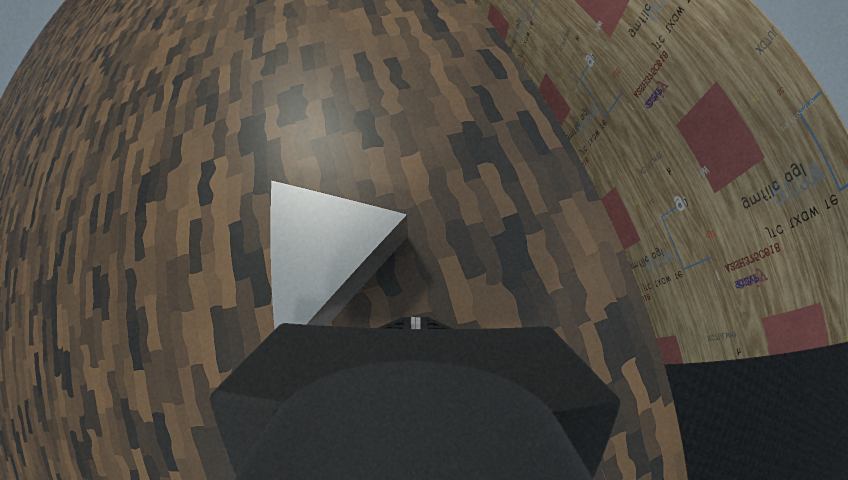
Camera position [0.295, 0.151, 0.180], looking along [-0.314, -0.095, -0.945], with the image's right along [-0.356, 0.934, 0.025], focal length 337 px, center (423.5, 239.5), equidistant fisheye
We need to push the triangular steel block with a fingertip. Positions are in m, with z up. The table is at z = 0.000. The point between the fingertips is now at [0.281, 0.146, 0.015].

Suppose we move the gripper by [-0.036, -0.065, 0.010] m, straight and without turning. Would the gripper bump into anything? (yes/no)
yes

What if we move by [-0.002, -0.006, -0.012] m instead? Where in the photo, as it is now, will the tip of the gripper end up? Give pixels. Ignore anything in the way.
[407, 315]
